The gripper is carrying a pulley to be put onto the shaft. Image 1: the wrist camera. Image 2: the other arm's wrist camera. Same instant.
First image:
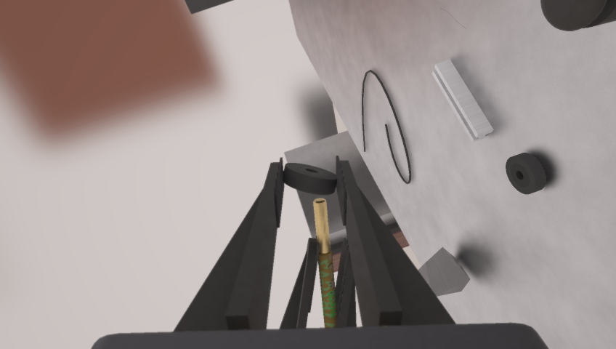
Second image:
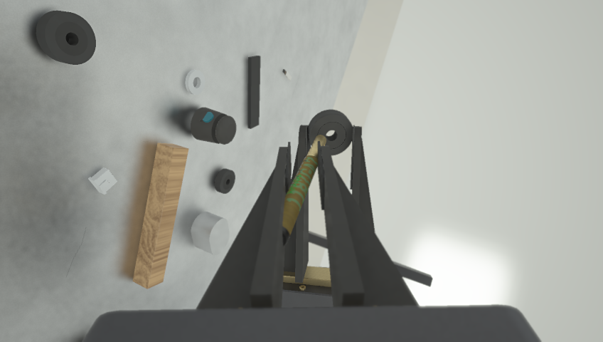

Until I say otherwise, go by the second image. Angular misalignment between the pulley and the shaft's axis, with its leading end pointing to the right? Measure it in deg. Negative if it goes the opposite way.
18

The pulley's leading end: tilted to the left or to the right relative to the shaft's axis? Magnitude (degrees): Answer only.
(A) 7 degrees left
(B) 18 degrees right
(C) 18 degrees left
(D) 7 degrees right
B

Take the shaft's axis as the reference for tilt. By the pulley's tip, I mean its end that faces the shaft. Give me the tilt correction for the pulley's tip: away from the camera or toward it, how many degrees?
Away from the camera, 7°

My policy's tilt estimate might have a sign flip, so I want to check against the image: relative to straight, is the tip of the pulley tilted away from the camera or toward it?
The tip is tilted toward the camera.

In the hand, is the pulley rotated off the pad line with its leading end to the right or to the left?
Right
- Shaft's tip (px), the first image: (319, 199)
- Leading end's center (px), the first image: (307, 186)
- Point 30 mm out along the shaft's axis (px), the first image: (314, 149)
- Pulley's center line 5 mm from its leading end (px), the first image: (310, 178)
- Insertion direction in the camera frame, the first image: [0.10, 0.97, 0.21]
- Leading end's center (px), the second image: (331, 135)
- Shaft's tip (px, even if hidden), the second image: (320, 139)
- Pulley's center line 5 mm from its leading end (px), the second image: (330, 133)
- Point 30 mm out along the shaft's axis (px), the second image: (327, 124)
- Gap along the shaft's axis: 9 mm
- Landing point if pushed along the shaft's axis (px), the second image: (329, 140)
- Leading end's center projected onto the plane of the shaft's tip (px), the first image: (309, 200)

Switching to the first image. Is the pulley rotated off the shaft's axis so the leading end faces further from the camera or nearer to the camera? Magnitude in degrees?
0 degrees

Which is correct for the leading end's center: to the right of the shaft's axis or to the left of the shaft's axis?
Left

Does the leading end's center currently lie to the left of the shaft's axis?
Yes
